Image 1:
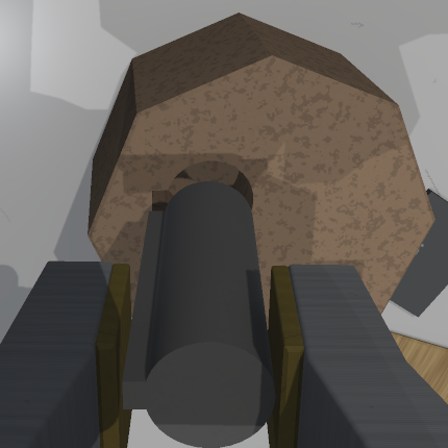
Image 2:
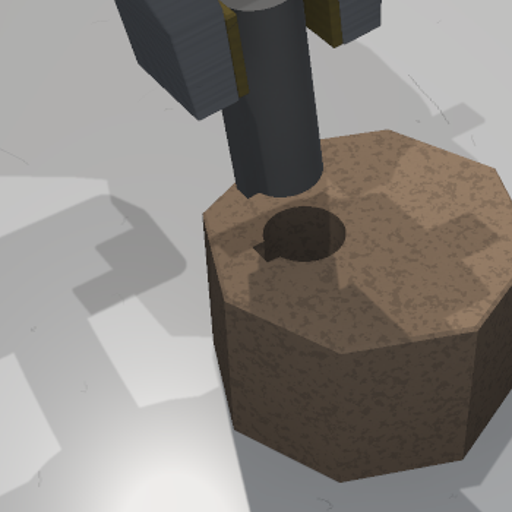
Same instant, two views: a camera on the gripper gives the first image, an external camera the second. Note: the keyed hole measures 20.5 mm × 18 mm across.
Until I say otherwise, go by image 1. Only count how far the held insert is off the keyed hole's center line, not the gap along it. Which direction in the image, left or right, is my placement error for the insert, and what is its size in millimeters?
Left, 1.2 mm
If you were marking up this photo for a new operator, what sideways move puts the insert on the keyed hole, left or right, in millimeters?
Right, 1.2 mm
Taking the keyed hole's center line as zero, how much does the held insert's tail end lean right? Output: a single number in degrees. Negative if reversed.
-6
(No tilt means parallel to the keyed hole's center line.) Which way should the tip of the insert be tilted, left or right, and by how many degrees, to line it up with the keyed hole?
Left, 6 degrees
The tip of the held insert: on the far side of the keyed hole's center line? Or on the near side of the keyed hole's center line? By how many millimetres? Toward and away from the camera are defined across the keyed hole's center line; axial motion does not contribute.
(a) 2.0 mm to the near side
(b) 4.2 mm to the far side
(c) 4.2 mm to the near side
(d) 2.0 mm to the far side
c
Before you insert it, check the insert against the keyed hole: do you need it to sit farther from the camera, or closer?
Farther
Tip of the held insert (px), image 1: x=208, y=222
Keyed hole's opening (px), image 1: x=209, y=202
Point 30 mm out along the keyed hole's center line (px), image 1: x=230, y=280
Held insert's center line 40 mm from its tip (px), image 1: x=209, y=363
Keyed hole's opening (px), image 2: x=304, y=233
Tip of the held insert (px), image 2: x=284, y=170
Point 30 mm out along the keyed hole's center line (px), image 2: x=302, y=121
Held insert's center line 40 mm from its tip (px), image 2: x=260, y=12
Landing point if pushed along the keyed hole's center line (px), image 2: x=286, y=227
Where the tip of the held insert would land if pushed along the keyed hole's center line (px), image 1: x=198, y=185
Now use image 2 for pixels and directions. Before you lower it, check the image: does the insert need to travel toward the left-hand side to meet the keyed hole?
No
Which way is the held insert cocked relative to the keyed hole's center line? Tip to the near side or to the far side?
Far side
